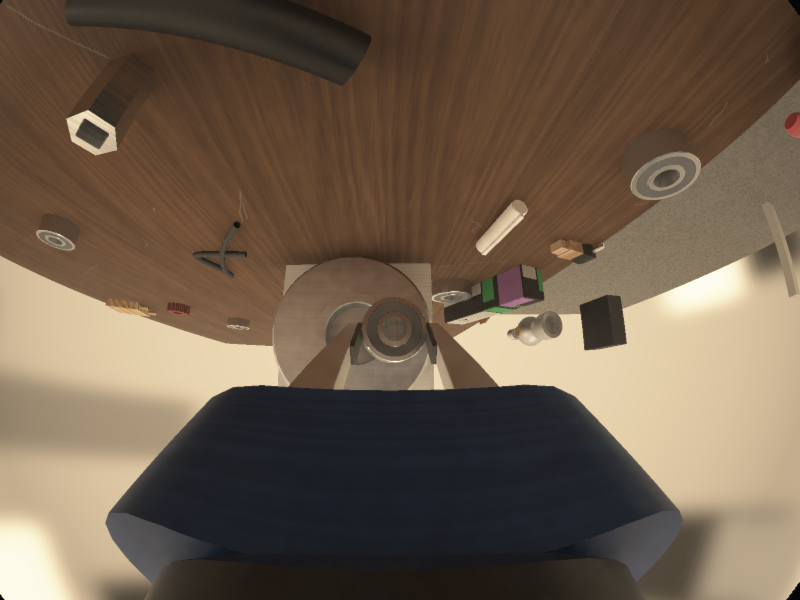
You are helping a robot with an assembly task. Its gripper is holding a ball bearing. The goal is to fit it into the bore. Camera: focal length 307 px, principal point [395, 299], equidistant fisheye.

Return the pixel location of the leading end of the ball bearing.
[392, 332]

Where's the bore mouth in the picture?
[355, 332]

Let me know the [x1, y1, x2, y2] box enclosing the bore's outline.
[325, 302, 386, 363]

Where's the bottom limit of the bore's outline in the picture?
[355, 363]

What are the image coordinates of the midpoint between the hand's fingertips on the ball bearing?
[393, 330]

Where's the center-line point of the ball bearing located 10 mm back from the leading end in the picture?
[394, 329]

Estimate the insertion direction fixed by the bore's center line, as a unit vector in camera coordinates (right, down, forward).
[-0.01, 0.26, 0.97]

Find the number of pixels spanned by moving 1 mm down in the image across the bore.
1.7

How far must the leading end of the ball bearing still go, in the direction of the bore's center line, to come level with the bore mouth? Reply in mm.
Can't tell exactly from nearly end-on: about 0 to 7 mm. A side view would help.

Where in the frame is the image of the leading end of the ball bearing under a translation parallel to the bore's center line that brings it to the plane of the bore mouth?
[392, 332]

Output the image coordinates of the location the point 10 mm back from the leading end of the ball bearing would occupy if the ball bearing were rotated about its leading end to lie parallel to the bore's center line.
[392, 329]

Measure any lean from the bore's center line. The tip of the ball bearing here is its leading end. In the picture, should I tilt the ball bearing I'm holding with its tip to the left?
No

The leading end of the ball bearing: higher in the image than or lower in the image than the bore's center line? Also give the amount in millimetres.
0.0 mm

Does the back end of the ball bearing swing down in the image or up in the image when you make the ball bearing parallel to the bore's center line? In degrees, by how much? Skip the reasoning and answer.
0 degrees
